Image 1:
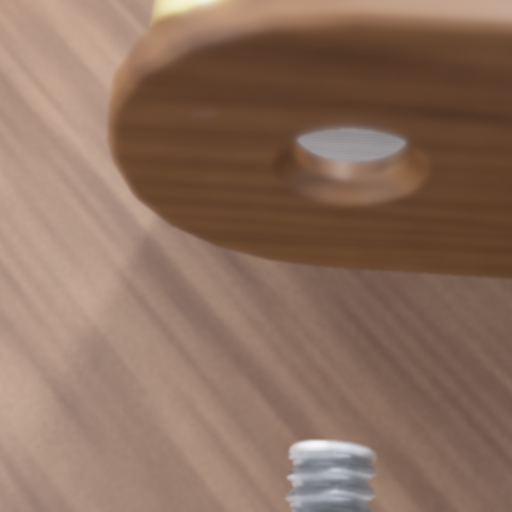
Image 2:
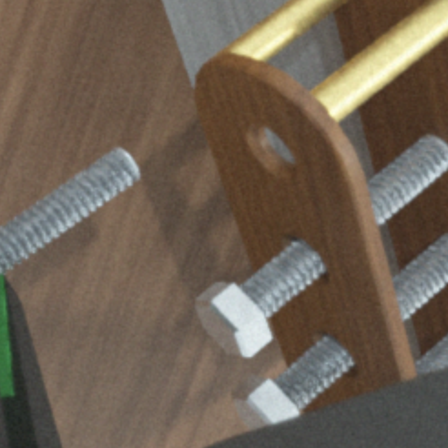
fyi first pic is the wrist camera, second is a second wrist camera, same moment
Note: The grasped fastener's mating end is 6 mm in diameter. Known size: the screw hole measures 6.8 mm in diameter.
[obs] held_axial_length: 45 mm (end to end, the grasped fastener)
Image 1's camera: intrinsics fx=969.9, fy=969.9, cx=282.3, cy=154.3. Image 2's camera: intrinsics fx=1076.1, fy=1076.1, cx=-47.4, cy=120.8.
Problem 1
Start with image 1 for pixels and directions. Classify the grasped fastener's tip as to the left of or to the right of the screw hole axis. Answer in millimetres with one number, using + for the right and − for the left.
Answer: -0.5
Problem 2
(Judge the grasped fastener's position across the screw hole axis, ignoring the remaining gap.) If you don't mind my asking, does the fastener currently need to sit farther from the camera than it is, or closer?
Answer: closer
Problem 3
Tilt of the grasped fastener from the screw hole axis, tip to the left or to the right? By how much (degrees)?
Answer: right, 1°
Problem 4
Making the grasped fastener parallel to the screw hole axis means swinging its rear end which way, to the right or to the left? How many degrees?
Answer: right, 1°
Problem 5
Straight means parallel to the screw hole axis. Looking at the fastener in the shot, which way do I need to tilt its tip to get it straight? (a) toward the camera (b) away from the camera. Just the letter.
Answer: b
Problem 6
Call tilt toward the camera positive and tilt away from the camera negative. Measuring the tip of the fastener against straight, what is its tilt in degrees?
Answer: +2°
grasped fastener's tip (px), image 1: (333, 448)
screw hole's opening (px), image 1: (350, 168)
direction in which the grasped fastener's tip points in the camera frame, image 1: [0.08, -0.88, 0.46]
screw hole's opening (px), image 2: (271, 152)
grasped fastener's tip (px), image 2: (128, 163)
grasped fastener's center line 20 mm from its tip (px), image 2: (16, 240)
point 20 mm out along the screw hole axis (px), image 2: (158, 239)
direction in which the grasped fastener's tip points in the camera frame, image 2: [0.82, -0.53, 0.22]
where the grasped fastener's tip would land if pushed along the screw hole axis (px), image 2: (189, 117)
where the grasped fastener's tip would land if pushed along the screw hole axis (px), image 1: (339, 280)
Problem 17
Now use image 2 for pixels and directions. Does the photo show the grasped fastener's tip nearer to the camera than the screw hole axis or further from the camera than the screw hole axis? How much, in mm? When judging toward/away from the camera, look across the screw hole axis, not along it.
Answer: further, 13.1 mm
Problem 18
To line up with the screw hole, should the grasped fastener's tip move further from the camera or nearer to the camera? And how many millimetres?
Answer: nearer, 13.1 mm
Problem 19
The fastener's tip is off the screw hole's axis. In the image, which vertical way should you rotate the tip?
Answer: Up
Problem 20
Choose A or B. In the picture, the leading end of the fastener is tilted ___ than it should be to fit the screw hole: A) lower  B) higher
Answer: A
